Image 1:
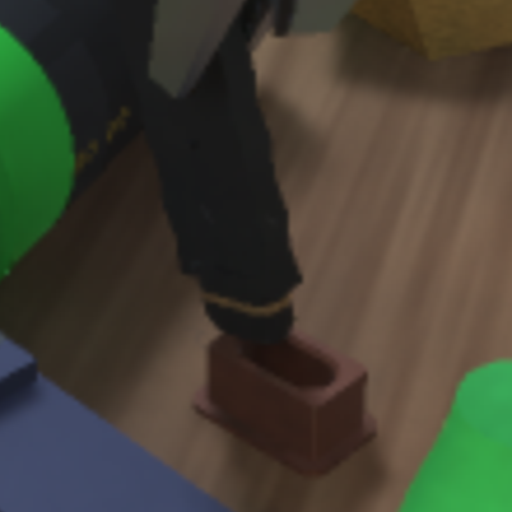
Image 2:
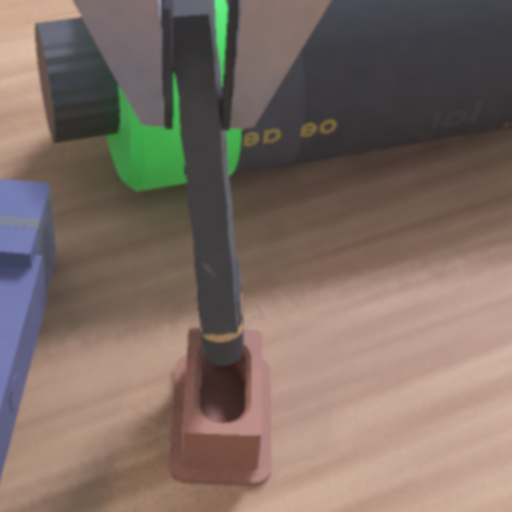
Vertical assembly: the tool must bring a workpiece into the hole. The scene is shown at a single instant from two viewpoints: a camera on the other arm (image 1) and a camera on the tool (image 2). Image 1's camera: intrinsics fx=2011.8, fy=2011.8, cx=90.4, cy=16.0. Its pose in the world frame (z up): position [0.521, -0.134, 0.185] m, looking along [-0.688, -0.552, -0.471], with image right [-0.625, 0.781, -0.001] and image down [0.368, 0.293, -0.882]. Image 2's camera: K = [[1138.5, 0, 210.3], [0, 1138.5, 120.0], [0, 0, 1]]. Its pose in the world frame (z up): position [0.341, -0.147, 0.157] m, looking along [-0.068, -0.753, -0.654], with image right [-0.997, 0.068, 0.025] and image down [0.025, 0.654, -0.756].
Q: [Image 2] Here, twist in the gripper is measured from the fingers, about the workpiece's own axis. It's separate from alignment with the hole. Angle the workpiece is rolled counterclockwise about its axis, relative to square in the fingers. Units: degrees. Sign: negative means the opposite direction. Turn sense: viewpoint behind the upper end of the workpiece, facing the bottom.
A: -1

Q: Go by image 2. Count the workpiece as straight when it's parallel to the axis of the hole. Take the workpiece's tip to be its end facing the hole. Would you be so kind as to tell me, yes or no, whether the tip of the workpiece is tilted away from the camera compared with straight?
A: No

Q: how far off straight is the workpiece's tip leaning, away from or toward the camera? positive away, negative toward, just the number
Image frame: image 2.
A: -12°

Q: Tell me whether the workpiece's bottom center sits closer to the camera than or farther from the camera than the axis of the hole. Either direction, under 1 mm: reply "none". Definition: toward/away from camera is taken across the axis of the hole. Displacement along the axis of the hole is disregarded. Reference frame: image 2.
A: Farther
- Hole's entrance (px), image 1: (287, 356)
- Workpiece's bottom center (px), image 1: (252, 327)
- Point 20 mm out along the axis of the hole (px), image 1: (293, 237)
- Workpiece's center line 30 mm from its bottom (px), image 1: (208, 143)
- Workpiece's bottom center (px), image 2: (224, 339)
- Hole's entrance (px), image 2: (223, 379)
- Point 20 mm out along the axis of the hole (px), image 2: (228, 294)
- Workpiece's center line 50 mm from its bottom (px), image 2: (197, 54)
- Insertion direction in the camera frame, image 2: [-0.03, 0.76, 0.65]
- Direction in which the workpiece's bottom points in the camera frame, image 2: [0.08, 0.88, 0.47]
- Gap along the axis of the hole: 0.2 cm
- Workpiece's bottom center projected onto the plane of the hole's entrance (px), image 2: (223, 346)
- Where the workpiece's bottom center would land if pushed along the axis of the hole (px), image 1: (252, 338)

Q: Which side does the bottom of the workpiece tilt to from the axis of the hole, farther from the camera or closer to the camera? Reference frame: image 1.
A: Closer

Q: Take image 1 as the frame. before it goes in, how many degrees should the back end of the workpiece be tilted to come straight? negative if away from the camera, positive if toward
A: +3°
